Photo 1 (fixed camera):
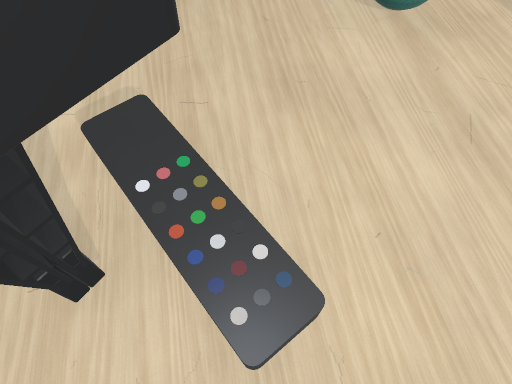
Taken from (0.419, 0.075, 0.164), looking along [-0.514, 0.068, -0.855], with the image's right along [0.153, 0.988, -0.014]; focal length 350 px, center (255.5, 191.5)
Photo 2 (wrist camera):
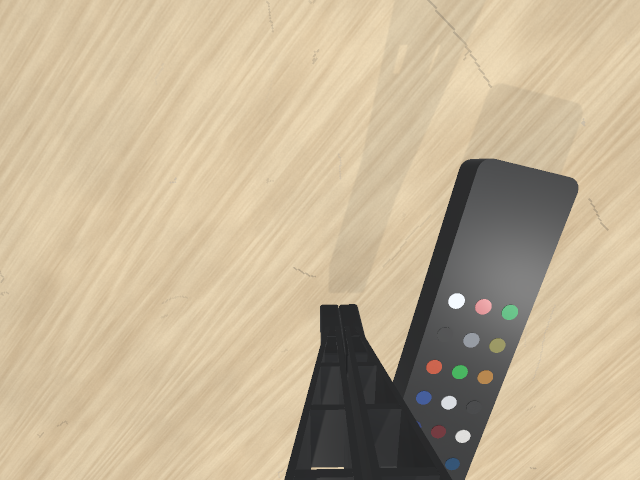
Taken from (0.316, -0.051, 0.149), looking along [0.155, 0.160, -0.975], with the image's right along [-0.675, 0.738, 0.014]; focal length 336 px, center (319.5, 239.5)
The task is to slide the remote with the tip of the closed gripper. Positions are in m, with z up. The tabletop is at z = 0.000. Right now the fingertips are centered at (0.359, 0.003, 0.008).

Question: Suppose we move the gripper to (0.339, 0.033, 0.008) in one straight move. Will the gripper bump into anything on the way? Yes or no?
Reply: Yes
